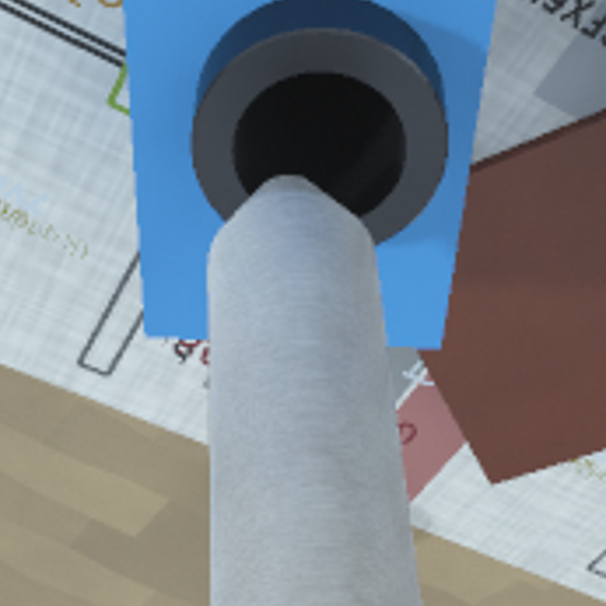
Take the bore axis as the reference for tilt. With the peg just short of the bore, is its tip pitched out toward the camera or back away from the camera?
Out toward the camera

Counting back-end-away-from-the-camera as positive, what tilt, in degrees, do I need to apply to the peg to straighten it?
-1.8 degrees

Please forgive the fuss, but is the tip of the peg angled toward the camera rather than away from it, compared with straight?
Yes

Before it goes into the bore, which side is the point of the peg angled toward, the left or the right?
It's angled toward the left.

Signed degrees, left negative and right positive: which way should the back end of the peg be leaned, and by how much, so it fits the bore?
-3.8°

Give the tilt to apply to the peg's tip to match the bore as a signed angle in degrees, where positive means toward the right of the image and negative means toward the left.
+3.8°

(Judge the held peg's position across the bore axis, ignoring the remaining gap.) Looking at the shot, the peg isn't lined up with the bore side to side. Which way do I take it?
Right

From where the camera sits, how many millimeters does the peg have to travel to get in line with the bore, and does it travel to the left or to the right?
5 mm, to the right

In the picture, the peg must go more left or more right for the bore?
More right

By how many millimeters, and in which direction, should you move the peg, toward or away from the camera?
4 mm toward the camera
